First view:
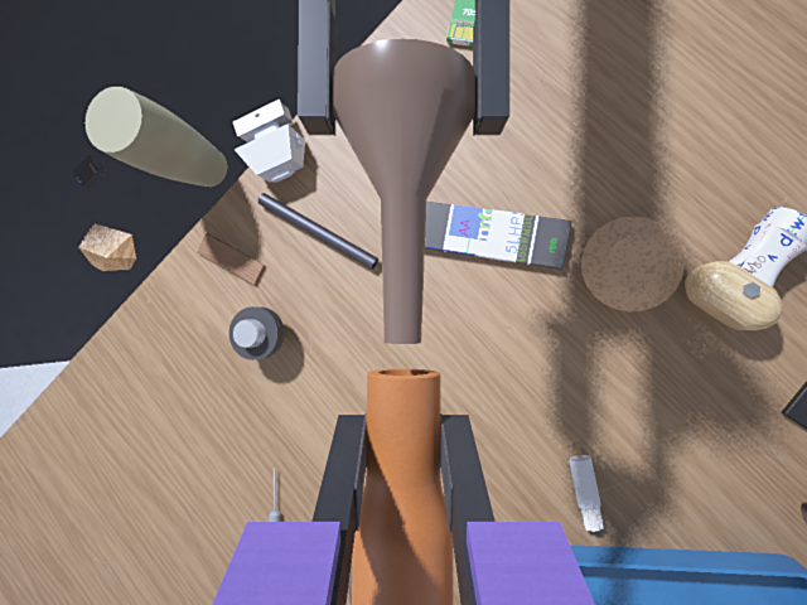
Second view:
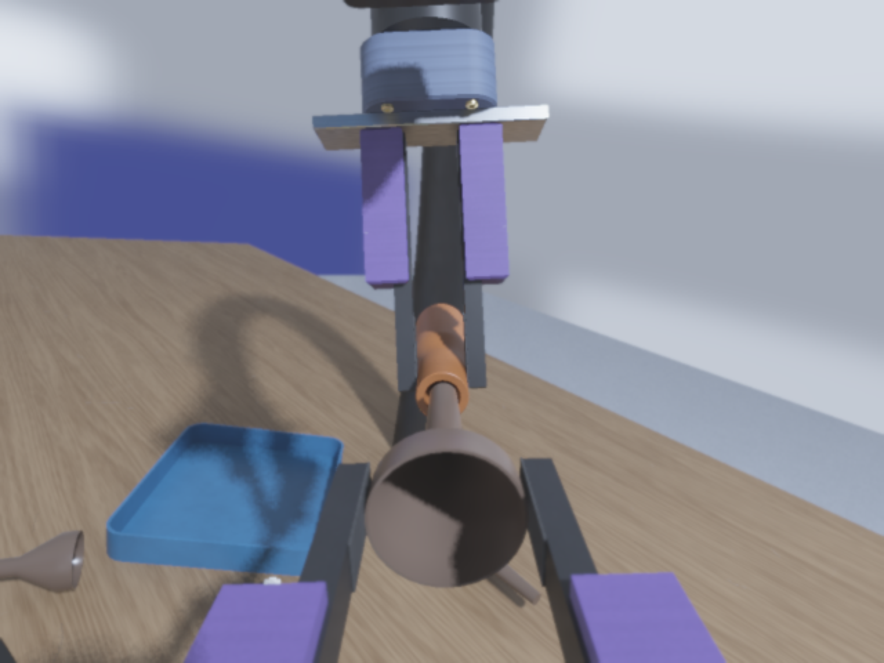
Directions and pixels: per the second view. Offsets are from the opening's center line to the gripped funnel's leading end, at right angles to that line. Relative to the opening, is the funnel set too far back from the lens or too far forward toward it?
Too far forward toward the lens, 4.4 mm.
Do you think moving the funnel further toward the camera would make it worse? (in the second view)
Yes
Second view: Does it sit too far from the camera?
No.
